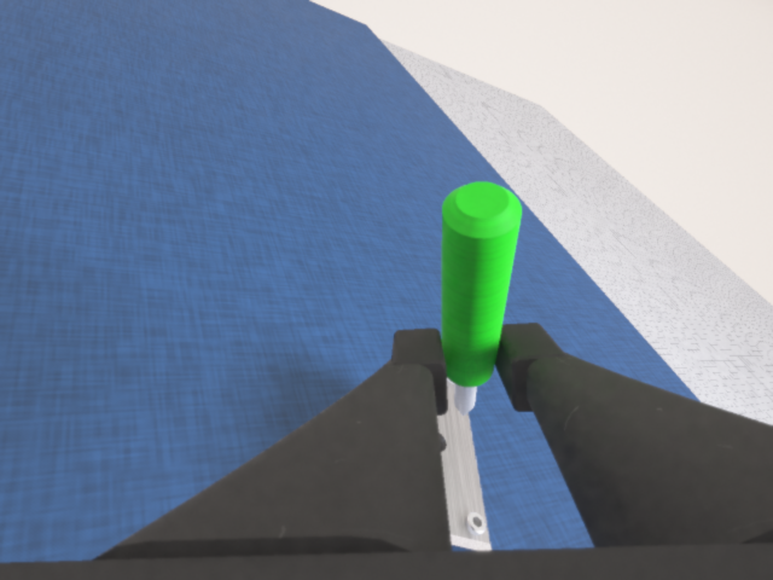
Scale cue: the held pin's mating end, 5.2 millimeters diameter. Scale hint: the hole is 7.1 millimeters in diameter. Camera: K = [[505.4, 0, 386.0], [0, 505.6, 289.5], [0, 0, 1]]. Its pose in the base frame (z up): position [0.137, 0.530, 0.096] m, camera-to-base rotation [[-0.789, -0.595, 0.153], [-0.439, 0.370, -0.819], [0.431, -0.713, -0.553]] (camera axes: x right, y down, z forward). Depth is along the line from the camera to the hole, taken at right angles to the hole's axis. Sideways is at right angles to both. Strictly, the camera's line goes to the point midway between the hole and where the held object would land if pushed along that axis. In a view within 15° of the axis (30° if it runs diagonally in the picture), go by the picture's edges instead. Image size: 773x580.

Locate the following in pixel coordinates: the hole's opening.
[435, 440]
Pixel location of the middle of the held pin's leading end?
[463, 414]
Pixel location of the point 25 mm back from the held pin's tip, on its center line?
[467, 369]
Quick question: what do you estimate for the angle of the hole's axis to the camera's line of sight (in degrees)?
46.3°
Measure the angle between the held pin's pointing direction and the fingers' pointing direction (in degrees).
49.9°
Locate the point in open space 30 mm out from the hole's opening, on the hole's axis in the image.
[493, 375]
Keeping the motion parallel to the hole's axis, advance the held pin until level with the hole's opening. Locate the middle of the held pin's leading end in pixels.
[436, 444]
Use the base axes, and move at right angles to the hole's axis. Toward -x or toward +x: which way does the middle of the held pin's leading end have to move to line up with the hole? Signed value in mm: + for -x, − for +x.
-1
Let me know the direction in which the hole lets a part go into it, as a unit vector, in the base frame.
[0.00, 0.00, -1.00]
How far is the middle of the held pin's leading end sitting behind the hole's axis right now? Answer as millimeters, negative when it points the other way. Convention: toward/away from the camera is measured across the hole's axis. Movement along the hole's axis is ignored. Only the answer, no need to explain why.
-1
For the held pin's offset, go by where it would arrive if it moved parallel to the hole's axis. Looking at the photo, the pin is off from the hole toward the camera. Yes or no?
Yes
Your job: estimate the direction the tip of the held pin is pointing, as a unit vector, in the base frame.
[-0.30, -0.47, -0.83]
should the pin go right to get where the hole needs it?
no
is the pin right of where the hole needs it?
yes
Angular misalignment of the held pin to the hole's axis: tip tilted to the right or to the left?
right
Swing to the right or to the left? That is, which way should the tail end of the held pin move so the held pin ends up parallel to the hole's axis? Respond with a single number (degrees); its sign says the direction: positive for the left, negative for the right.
-13.6
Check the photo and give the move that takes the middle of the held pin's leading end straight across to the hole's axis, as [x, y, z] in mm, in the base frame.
[0.7, -1.2, 0.0]
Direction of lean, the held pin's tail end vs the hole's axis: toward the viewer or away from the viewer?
toward
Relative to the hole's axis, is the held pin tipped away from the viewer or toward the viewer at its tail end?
toward
